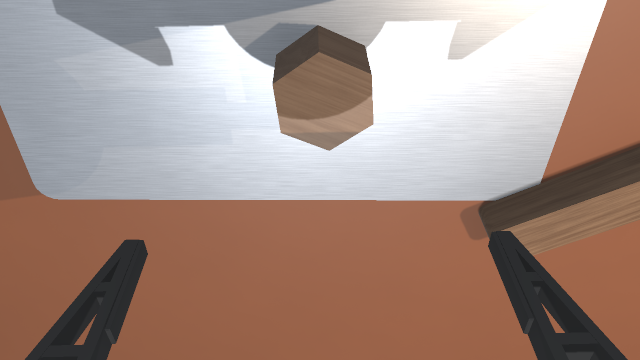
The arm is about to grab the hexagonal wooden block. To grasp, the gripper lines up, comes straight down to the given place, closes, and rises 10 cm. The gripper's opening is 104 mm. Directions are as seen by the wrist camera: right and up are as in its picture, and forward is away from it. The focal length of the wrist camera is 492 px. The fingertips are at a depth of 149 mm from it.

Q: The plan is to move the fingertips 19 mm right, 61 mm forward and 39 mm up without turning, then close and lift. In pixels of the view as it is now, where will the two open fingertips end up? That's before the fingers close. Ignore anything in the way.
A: [240, 134] and [484, 129]

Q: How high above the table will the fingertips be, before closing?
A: 16 mm

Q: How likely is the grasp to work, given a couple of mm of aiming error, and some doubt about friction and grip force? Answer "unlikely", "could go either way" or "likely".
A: unlikely

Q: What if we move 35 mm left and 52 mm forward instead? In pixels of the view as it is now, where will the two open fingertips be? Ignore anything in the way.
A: [105, 229] and [360, 223]

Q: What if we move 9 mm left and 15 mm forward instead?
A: [134, 240] and [446, 233]

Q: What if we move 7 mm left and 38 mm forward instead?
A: [164, 232] and [437, 226]
